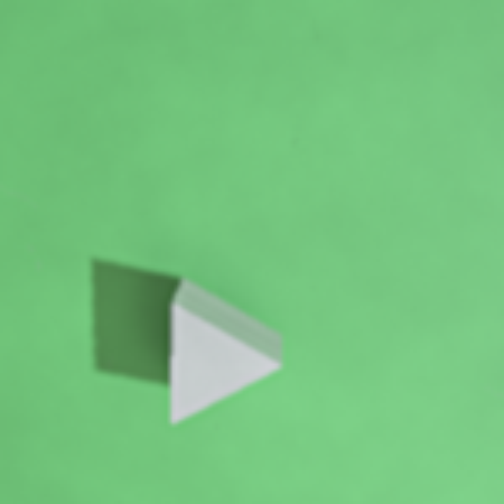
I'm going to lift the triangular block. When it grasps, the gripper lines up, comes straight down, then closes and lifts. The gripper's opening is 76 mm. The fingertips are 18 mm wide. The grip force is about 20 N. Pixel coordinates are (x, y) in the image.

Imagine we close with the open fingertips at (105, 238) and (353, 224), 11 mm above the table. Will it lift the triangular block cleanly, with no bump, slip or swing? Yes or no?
No
